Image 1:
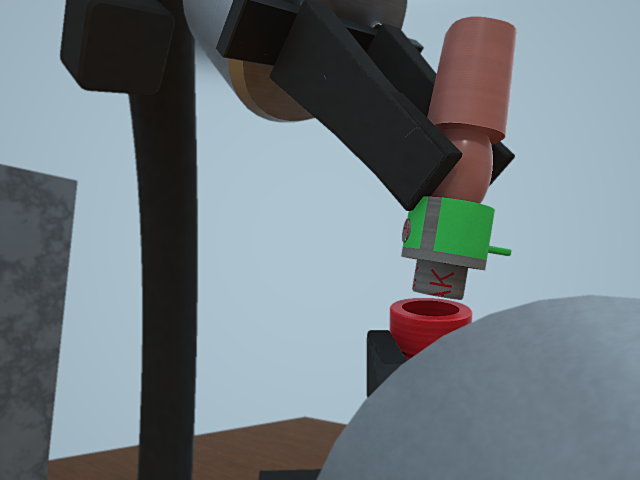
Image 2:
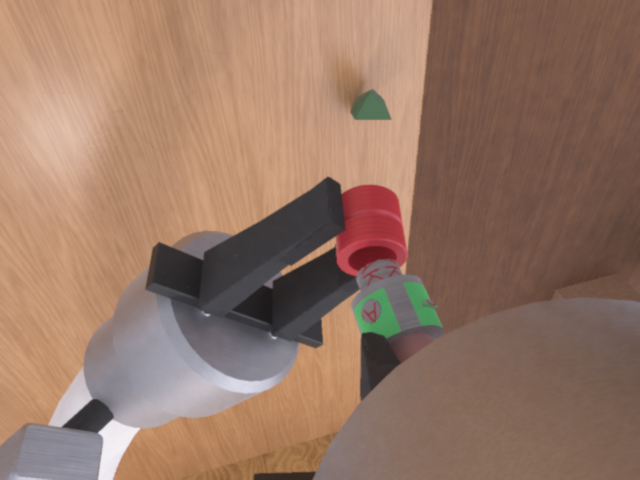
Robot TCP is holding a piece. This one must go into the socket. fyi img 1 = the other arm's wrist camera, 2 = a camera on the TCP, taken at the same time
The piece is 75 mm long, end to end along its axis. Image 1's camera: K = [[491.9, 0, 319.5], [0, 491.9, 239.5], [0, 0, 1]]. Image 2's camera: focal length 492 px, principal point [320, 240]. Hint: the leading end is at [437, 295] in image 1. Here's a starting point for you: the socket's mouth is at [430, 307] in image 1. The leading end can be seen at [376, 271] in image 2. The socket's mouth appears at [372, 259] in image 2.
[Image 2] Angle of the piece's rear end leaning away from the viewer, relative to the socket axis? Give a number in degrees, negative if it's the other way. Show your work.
If it were straight, the piece would be seen about 59° from end-on
It's seen about 62° from end-on
Its rear end leans 62 - 59 = 3° away from the viewer, so its leading end points toward the viewer
Final answer: 3

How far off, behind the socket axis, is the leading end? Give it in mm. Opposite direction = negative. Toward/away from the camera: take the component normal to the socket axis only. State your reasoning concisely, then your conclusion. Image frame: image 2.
Image 2: leading end at [376, 271], socket at [372, 259]
Image 1: leading end at [437, 295], socket at [430, 307]
Let g be the gap along the axis, d the offset away from image 2's camera, and s the offset to the right in image 2
s ≈ 1.1 mm
In image 2 it looks 3.9 mm out along the axis: 0.84 g + 0.54 d = 3.9
In image 1 it looks 1.7 mm across the axis (right is positive): 0.92 d + 0.39 s = 1.7
Solving: g = 3.8 mm, d = 1.4 mm
Final answer: 1.4

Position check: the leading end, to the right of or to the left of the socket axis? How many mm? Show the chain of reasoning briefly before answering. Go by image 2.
Leading end at [376, 271], socket at [372, 259]
Gap along the axis ≈ 3.7 mm
Pushed straight in, it lands at [375, 261]
Its miss has a component of 3.3 px to the right
Scale that way ≈ 3.08 px/mm
Offset = 3.3 / 3.08 = 1.1 mm
Final answer: right, 1.1 mm

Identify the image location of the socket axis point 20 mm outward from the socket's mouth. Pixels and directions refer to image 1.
[432, 238]

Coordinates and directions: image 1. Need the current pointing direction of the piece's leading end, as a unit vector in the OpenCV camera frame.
[-0.17, 0.99, -0.02]

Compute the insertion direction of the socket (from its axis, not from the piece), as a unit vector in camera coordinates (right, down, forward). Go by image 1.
[0.01, 0.99, 0.14]

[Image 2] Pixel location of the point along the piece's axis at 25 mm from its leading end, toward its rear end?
[405, 341]

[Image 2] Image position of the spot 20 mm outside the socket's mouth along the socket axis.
[378, 315]

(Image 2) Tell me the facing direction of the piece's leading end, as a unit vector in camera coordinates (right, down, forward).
[-0.27, -0.79, 0.55]

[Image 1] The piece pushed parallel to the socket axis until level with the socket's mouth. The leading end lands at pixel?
[436, 307]

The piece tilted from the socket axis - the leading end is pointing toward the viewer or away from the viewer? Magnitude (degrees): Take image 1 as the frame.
toward, 12°

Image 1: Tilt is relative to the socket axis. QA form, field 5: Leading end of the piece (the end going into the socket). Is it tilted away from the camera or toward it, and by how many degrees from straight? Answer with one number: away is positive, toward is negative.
-12°
